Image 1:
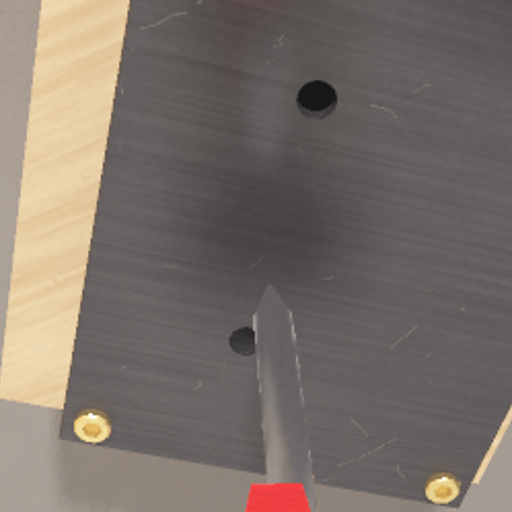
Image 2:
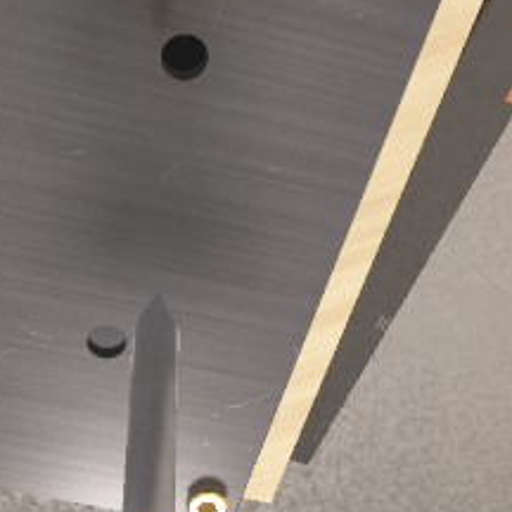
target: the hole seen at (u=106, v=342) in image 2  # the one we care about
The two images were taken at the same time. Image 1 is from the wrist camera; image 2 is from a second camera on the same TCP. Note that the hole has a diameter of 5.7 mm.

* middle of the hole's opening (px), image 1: (316, 100)
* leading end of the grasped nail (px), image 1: (269, 286)
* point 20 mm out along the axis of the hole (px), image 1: (324, 167)
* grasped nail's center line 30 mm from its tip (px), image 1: (284, 424)
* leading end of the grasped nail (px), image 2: (157, 294)
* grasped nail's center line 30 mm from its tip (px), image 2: (151, 453)
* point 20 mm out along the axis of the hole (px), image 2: (104, 431)
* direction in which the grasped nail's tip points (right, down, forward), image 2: [0.01, -0.69, 0.73]
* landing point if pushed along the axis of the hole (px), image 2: (155, 221)
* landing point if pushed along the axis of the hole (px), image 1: (267, 222)
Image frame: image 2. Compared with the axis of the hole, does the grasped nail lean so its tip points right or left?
right
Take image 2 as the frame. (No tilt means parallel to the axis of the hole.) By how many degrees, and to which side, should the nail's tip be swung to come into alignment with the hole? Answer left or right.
2 degrees, left
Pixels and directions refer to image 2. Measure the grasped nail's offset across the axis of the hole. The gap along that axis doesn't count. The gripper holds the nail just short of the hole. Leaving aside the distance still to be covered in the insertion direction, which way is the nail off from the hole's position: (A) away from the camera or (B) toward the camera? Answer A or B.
B
